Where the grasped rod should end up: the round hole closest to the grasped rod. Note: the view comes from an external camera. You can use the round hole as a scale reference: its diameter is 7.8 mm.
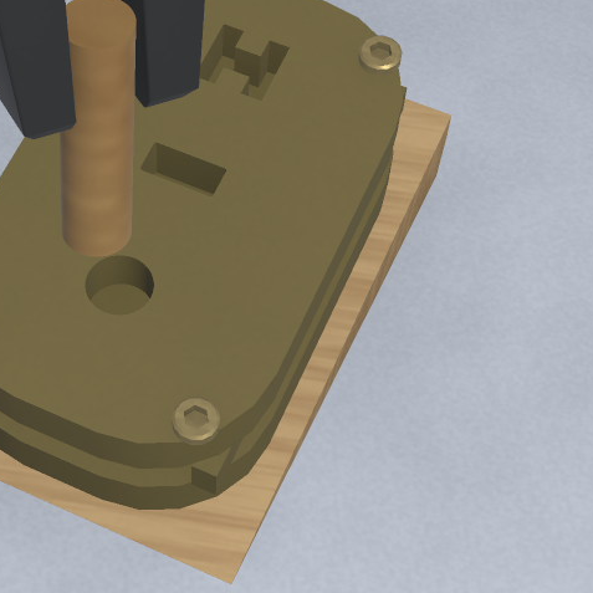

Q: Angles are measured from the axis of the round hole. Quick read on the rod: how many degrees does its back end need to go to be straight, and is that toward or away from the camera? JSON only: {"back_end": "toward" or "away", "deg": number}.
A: {"back_end": "toward", "deg": 9}

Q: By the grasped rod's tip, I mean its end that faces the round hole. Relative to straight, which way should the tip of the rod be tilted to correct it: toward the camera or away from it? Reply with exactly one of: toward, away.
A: away

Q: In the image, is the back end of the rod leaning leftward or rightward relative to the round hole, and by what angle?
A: Rightward, 2°

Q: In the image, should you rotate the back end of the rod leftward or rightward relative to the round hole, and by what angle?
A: Leftward, 2°

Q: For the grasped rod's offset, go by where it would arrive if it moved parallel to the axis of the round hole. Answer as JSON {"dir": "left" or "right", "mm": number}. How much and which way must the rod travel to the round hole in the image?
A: {"dir": "right", "mm": 2}

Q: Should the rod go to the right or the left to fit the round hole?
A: It should go to the right.
